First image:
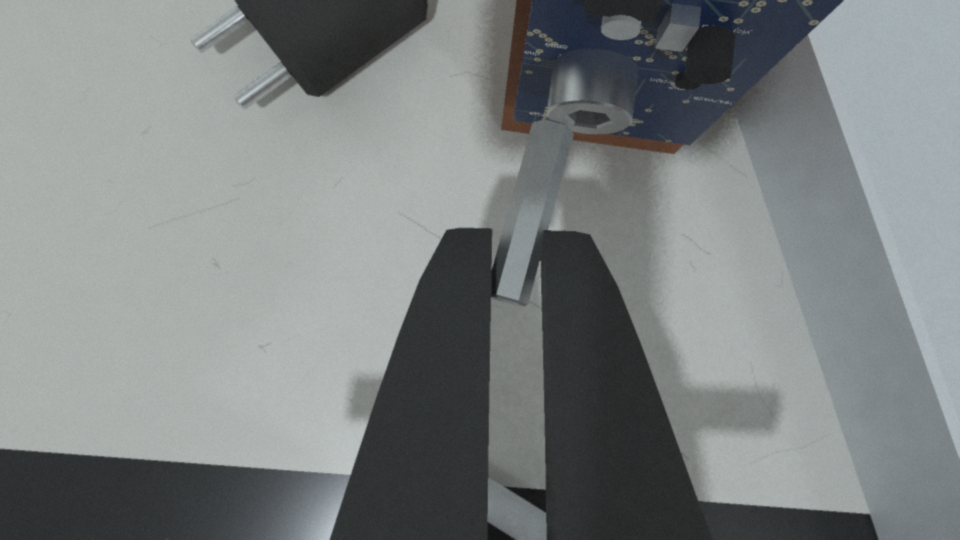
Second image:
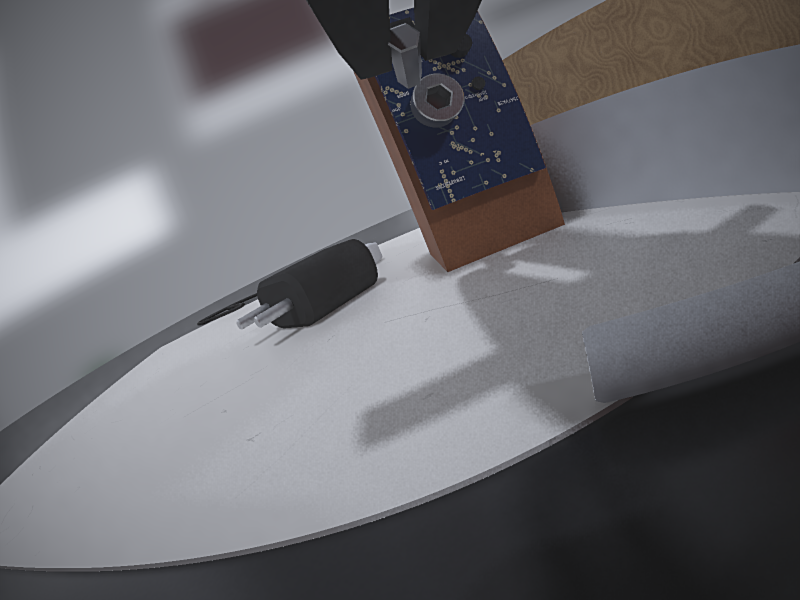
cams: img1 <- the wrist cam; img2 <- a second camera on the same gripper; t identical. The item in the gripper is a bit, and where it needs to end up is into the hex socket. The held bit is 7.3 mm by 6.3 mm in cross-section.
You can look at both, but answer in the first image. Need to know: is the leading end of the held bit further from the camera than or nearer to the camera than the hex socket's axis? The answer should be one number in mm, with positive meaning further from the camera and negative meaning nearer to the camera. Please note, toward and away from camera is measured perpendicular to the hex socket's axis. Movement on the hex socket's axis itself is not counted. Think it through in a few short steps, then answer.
The first image: tip at [553, 126], hex socket at [588, 119]
The second image: tip at [409, 77], hex socket at [439, 96]
Let g be the gap along the axis, d the offset away from the first image's camera, and s the offset to the right in the first image
s ≈ -5.9 mm
In the first image it looks 1.6 mm out along the axis: 0.93 g + 0.36 d + 0.01 s = 1.6
In the second image it looks -9.9 mm across the axis (right is positive): 0.82 d + 0.57 s = -9.9
Solving: g = 4.9 mm, d = -8.0 mm
Final answer: -8.0
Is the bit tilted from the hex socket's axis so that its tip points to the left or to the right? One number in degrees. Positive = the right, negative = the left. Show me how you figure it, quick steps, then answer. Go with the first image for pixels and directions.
Tip at [553, 126]
30 mm back along its center line: [507, 296]
If it were straight, that would be at [530, 301]
The difference has a component of 23.5 px to the left
At about 6.1 px/mm, that's 23.5 / 6.1 = 3.9 mm
Its back end leans asin(3.9 / 30) = 7° that way, so its tip points to the right
Final answer: 7
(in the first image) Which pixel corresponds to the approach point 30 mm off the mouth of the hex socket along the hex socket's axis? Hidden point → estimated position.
[568, 282]
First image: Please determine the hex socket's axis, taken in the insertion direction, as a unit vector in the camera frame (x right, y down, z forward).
[0.14, -0.98, 0.12]
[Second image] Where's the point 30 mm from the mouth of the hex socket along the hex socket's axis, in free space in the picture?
[459, 60]
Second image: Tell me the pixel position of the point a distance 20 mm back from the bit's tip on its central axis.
[406, 54]
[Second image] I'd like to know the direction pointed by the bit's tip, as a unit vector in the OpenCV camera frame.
[0.06, -0.30, 0.95]
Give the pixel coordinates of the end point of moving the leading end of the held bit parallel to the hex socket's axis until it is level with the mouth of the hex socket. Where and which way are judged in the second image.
[408, 82]
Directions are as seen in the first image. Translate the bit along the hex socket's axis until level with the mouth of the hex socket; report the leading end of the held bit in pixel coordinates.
[557, 99]
